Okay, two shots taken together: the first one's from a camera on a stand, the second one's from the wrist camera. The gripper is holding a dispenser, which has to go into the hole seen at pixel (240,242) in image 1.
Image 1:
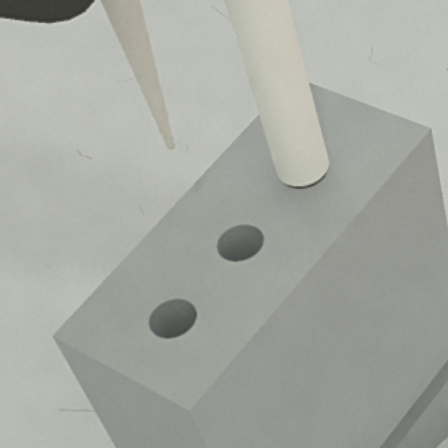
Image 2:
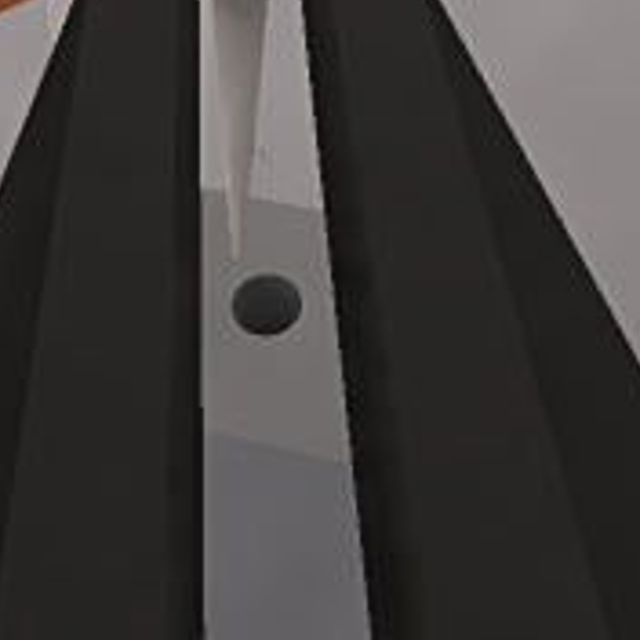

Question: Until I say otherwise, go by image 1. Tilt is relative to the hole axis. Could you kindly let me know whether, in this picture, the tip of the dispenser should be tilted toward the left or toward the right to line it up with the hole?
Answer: The tip should be tilted toward the right.

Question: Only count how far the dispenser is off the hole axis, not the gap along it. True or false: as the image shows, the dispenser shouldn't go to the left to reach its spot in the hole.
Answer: True

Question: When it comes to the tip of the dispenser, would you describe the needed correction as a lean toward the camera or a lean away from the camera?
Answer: Toward

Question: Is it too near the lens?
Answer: No
